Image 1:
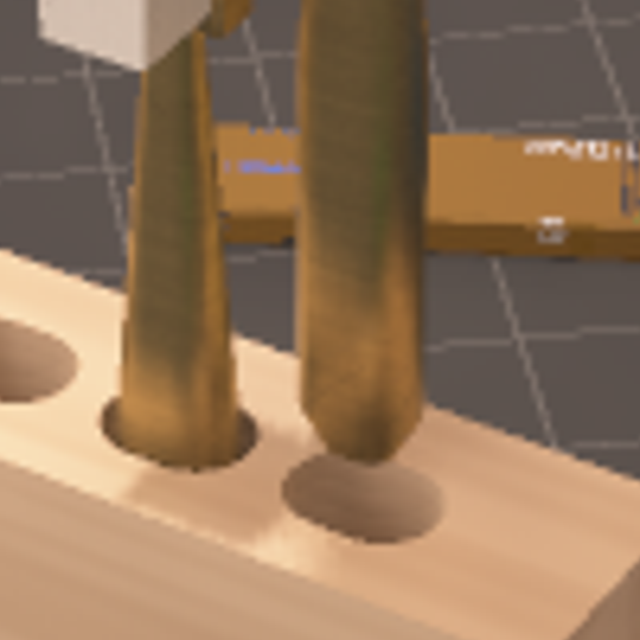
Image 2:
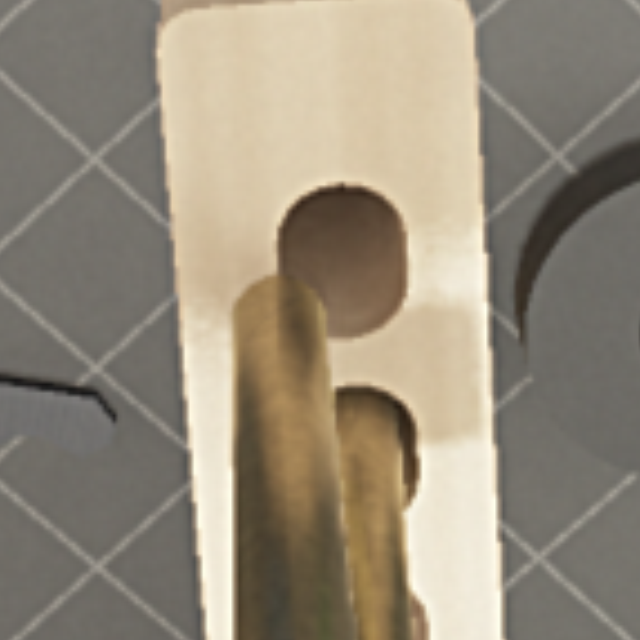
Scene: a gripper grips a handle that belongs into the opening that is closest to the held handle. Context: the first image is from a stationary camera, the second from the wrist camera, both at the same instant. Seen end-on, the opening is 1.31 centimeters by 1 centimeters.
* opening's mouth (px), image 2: (342, 262)

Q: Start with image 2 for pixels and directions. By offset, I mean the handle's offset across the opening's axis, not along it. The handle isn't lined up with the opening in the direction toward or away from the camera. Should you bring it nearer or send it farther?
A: Nearer
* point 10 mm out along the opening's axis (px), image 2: (351, 333)
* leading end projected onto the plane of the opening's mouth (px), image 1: (360, 447)
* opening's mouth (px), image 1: (364, 496)

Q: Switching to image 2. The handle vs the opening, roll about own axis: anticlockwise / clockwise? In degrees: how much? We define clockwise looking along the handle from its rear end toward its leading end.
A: 0 degrees
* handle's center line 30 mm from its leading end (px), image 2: (292, 577)
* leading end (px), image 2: (277, 309)
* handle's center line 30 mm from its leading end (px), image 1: (362, 130)
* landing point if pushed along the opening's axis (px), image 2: (277, 308)
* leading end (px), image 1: (360, 445)
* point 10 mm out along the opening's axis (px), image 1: (366, 395)
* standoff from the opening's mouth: 0.2 mm
